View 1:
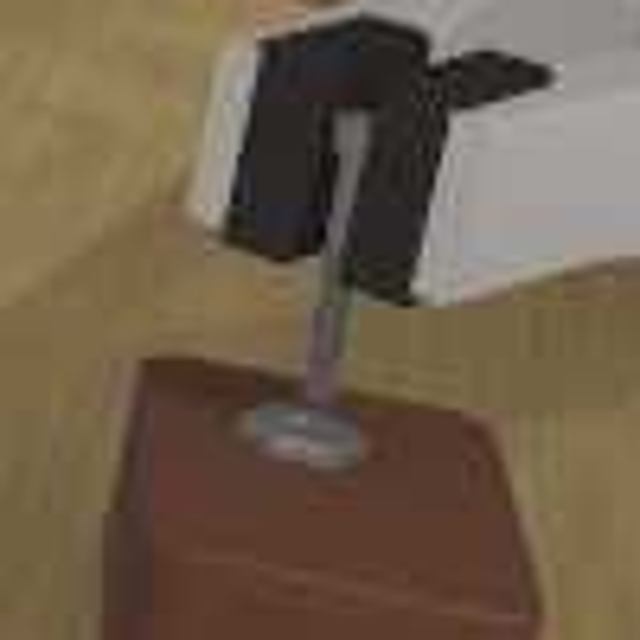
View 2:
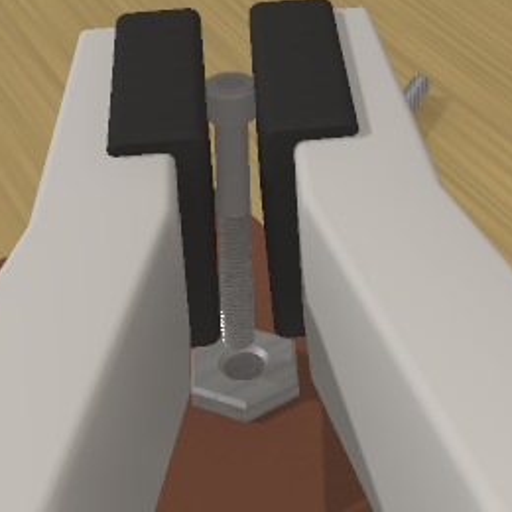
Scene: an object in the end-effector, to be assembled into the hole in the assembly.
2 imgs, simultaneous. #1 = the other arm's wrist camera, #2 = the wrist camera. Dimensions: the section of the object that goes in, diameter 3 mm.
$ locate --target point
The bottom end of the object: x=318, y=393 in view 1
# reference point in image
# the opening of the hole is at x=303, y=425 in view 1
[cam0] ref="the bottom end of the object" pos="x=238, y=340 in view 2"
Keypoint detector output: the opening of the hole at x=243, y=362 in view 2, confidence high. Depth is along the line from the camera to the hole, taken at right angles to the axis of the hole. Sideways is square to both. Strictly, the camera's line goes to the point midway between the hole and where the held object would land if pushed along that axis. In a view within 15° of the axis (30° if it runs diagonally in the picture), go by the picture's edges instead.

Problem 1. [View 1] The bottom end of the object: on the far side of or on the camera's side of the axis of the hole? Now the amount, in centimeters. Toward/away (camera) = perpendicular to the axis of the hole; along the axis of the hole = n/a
Far side, 0.1 cm
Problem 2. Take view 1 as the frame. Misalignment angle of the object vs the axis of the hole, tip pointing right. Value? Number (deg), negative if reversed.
3
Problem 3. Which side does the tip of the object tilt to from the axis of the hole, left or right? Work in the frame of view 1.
Right
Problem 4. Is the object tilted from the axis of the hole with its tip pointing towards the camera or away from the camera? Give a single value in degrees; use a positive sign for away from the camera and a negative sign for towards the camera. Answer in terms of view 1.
1
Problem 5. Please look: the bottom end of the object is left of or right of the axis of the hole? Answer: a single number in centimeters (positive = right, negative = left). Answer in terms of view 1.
0.1
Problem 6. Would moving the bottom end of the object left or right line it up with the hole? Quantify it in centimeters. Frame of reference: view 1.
Left, 0.1 cm
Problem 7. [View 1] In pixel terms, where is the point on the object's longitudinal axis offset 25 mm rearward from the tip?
x=364, y=125
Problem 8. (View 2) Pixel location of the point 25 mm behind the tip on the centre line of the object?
x=230, y=88
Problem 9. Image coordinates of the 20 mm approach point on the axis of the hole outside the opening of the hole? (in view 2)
x=229, y=172
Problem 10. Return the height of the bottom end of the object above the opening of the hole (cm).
0.3 cm
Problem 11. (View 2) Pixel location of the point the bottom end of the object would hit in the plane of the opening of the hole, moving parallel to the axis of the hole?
x=240, y=368
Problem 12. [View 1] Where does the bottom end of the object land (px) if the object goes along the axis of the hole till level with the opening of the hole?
x=310, y=425
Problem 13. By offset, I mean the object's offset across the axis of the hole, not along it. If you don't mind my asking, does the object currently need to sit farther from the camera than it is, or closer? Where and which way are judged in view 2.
farther
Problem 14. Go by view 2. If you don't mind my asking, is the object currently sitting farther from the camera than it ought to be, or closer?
closer
